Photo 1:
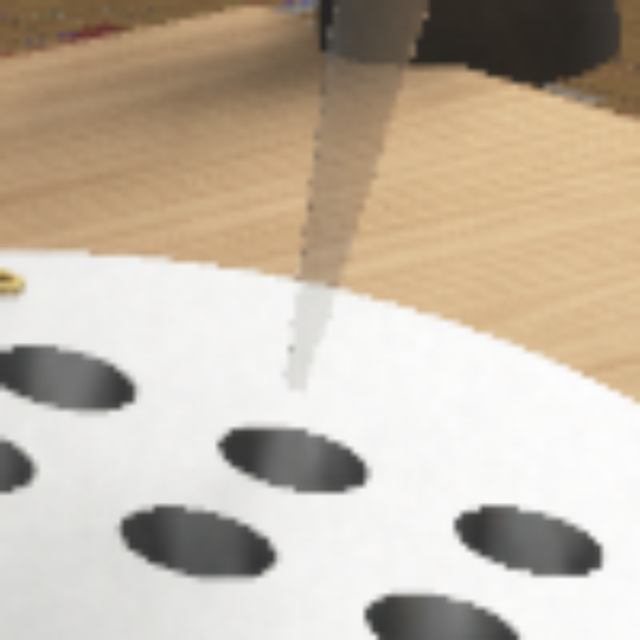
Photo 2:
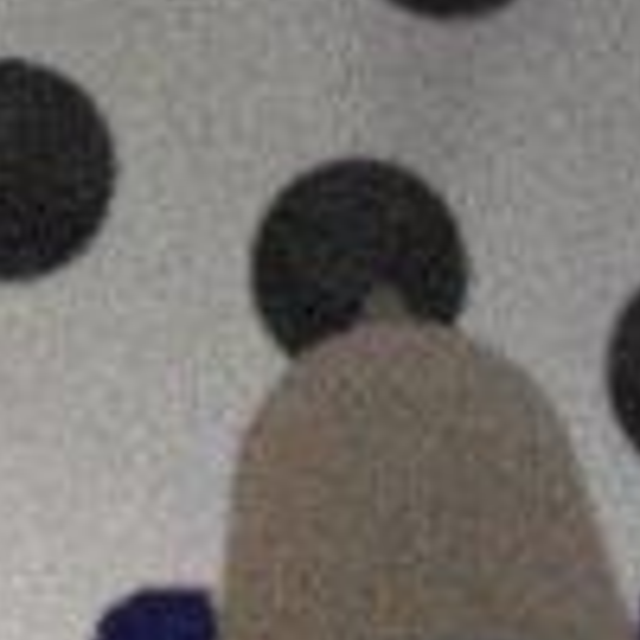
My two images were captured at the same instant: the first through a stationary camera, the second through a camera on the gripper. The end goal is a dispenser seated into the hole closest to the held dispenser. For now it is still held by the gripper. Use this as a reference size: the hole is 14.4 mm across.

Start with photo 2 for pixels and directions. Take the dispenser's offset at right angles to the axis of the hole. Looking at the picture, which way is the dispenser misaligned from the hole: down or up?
Down

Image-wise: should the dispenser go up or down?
Up

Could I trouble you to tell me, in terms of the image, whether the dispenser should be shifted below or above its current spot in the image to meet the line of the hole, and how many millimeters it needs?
Above, 1 mm

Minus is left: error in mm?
1 mm

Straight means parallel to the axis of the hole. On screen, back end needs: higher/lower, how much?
Higher, 4°

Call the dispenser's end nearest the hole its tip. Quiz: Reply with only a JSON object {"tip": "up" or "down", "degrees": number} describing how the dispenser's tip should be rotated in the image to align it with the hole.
{"tip": "down", "degrees": 4}

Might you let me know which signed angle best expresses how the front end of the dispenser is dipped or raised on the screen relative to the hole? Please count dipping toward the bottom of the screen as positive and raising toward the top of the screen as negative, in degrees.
-4°
